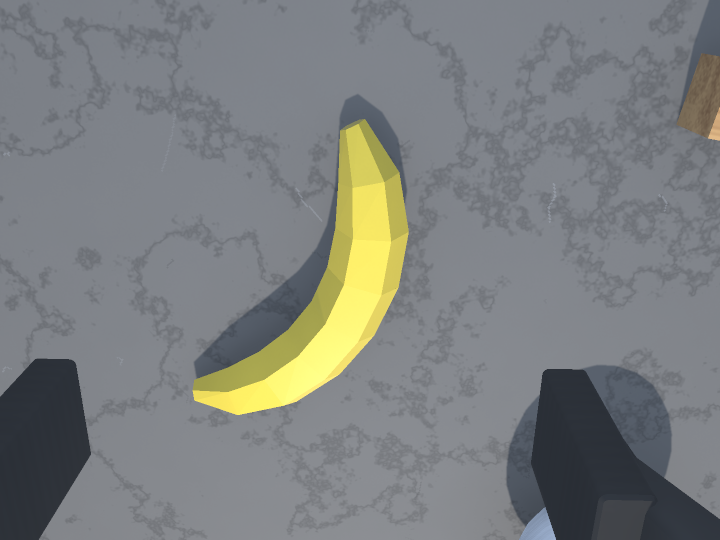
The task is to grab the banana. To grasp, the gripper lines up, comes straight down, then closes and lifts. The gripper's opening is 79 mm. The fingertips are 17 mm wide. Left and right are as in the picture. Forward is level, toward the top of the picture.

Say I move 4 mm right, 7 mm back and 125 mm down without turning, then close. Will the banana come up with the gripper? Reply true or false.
false
